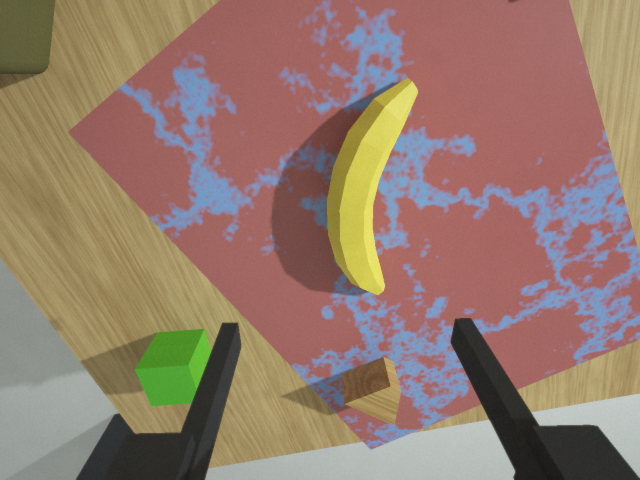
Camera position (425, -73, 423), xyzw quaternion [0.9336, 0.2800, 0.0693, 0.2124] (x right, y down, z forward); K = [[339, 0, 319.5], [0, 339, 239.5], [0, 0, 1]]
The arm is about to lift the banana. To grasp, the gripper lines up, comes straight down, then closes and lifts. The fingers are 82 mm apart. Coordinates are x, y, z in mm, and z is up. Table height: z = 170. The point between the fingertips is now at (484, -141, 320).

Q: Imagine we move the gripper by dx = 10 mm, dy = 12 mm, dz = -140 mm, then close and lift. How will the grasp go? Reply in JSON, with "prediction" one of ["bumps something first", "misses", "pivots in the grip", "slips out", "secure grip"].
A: {"prediction": "secure grip"}

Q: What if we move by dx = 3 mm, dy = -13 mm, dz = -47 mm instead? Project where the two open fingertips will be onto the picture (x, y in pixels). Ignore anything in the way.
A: (251, 291) and (407, 288)

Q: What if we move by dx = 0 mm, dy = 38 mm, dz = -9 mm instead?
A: (293, 250) and (514, 246)

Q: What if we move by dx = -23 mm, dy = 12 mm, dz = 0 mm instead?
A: (199, 284) and (429, 280)

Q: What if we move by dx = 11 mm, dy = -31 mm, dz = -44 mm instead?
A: (248, 323) and (398, 320)

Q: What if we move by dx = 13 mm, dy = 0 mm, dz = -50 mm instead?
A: (280, 279) and (435, 276)

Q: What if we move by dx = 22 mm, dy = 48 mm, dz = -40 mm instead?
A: (349, 226) and (527, 223)

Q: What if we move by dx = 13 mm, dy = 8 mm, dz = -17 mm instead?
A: (285, 307) and (474, 303)
